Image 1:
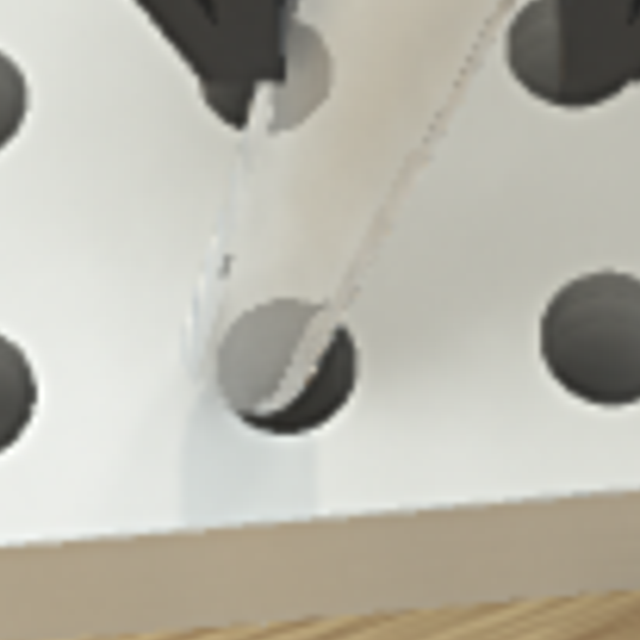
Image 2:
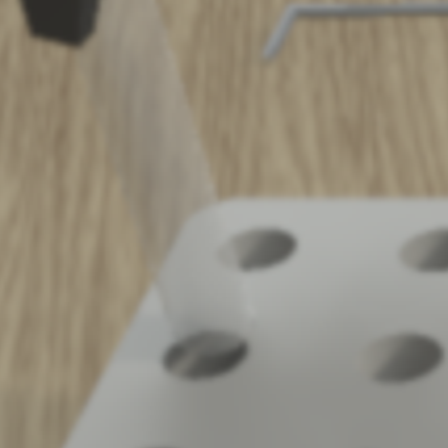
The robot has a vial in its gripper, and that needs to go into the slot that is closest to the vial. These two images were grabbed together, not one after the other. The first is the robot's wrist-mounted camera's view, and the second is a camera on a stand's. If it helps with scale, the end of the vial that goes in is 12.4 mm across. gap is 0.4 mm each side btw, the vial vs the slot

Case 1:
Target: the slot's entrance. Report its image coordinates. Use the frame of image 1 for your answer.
(286, 366)
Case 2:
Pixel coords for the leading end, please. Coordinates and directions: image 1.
(247, 351)
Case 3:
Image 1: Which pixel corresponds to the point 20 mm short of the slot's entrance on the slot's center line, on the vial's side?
(270, 296)
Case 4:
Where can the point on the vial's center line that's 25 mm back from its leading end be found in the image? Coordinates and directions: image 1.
(286, 259)
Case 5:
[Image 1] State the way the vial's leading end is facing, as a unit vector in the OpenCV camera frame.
[-0.21, 0.25, 0.95]
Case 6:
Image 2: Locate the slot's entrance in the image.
(205, 355)
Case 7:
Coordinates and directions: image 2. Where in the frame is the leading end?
(214, 329)
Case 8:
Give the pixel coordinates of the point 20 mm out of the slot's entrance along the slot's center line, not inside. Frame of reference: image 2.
(182, 242)
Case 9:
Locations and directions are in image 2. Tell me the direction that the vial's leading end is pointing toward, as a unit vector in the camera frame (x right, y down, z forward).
[0.16, 0.72, 0.67]
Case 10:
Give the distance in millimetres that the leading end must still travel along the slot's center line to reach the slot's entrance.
2 mm
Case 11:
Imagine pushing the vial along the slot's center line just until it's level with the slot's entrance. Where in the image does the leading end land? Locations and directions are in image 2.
(217, 342)
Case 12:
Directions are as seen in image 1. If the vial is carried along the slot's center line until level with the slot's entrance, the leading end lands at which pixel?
(250, 359)
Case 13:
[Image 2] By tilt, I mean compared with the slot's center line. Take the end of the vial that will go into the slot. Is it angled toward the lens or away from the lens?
Away from the lens
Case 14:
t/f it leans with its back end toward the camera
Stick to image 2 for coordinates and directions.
true
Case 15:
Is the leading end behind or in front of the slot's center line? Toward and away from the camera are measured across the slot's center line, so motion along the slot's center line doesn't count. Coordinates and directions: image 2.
behind
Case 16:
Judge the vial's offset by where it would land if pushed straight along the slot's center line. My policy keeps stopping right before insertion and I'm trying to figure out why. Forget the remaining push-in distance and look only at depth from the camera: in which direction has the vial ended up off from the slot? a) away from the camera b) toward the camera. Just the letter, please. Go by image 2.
a
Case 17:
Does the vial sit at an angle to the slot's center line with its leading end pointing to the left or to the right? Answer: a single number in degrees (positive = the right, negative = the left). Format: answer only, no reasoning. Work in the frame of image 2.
5
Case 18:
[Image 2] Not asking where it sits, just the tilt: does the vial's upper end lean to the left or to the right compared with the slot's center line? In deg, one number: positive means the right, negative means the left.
-5
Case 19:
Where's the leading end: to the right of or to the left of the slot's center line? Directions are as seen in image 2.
right
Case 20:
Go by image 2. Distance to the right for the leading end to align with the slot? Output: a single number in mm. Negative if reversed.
-2
